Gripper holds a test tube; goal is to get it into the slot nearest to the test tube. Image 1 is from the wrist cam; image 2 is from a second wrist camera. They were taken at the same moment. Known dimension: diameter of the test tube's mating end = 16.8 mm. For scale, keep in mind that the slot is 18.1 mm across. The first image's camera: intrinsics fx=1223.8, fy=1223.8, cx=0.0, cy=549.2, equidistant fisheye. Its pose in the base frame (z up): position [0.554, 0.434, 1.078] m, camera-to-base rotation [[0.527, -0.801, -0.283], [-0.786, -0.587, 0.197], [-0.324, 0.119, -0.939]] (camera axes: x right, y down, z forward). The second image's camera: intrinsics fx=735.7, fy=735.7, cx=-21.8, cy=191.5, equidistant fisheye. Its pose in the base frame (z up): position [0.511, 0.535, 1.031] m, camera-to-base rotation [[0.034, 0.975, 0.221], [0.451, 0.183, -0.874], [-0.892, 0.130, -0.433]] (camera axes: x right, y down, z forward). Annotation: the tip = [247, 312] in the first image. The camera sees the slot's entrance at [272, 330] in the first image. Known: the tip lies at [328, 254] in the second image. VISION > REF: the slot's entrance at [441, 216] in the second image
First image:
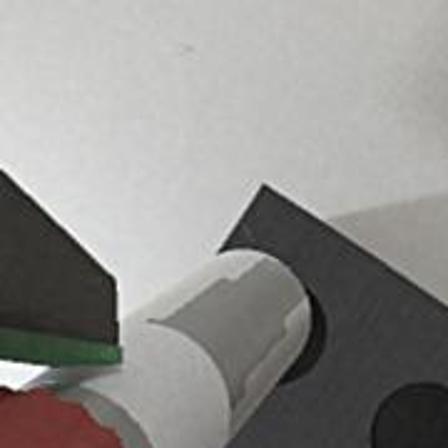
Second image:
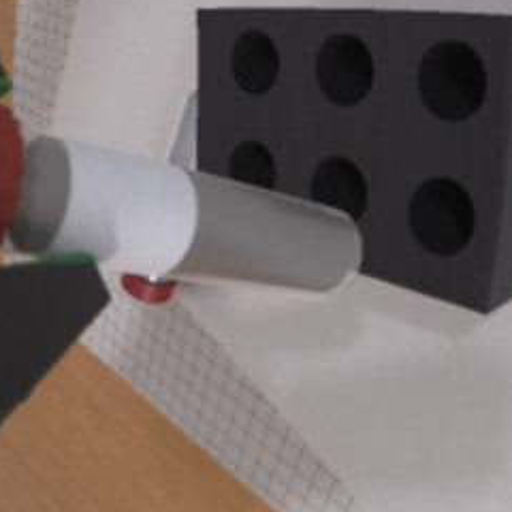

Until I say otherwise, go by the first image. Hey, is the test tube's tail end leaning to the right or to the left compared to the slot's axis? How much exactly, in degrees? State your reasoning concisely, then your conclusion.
Tip at [247, 312]
50 mm back along its center line: [119, 430]
If it were straight, that would be at [174, 274]
The difference has a component of 60.2 px to the left
At about 10.91 px/mm, that's 60.2 / 10.91 = 5.5 mm
Its tail end leans asin(5.5 / 50) = 6° that way, so its tip points to the right
Answer: left, 6 degrees
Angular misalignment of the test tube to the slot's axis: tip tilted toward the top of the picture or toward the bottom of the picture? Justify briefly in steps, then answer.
Tip at [247, 312]
50 mm back along its center line: [119, 430]
If it were straight, that would be at [174, 274]
The difference has a component of 156.2 px toward the bottom of the picture
At about 11.13 px/mm, that's 156.2 / 11.13 = 14.0 mm
Its tail end leans asin(14.0 / 50) = 16° that way, so its tip points toward the top of the picture
Answer: up
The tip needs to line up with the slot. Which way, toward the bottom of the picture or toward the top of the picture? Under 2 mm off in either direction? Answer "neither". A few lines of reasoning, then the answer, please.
Tip at [247, 312], slot at [272, 330]
Gap along the axis ≈ 42.8 mm
Pushed straight in, it lands at [281, 331]
Its miss has a component of 1.1 px toward the bottom of the picture
Scale that way ≈ 6.14 px/mm
Offset = 1.1 / 6.14 = 0.2 mm
Answer: neither
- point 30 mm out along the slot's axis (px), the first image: [248, 318]
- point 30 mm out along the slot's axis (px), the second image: [371, 240]
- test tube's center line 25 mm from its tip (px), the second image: [238, 235]
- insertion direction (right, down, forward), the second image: [0.89, -0.13, 0.43]
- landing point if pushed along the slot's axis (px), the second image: [435, 218]
